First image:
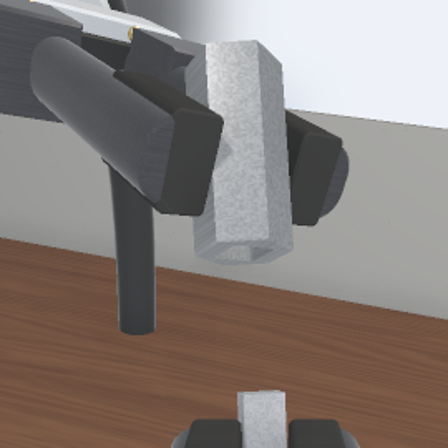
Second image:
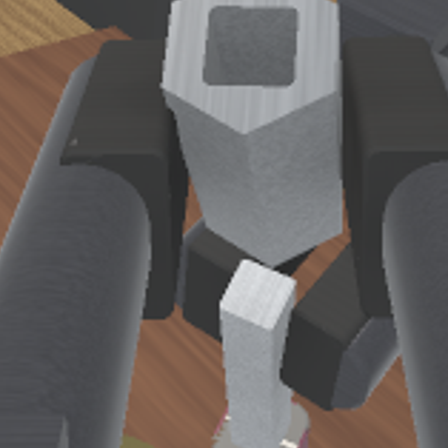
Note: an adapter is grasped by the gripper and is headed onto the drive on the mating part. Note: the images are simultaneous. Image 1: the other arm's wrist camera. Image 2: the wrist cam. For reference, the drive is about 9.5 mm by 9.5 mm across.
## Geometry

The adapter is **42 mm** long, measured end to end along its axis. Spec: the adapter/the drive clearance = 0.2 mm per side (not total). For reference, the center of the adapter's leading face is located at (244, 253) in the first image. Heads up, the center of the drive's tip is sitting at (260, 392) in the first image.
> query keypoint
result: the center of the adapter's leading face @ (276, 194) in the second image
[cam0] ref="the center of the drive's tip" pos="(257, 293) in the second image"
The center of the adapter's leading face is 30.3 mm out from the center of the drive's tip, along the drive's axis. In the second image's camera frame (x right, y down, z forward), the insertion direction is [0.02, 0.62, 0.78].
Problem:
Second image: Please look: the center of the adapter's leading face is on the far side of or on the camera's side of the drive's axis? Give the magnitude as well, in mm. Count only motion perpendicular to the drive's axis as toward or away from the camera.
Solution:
Far side, 1 mm

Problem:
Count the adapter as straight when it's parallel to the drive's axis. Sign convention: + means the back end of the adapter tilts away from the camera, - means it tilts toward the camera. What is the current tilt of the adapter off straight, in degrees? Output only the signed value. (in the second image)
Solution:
-7.4

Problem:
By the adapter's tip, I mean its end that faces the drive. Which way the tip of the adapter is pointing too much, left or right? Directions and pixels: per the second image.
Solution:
It points too much to the right.

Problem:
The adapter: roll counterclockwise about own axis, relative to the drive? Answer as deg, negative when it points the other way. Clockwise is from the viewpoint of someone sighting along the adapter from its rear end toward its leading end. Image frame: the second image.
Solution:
20.8

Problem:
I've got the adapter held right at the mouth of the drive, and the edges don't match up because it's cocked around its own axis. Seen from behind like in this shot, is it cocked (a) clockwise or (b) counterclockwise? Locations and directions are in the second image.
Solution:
b
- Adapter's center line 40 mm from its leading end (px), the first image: (233, 74)
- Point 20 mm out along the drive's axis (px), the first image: (256, 301)
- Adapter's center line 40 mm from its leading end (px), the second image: (252, 53)
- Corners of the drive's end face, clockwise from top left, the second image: (243, 257), (296, 280), (272, 331), (217, 307)
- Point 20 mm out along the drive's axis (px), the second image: (255, 233)
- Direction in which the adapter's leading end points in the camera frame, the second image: [0.09, 0.51, 0.85]
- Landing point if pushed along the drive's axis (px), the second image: (276, 290)
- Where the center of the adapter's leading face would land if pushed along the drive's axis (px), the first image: (250, 393)

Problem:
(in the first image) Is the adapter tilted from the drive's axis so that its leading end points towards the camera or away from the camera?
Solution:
Towards
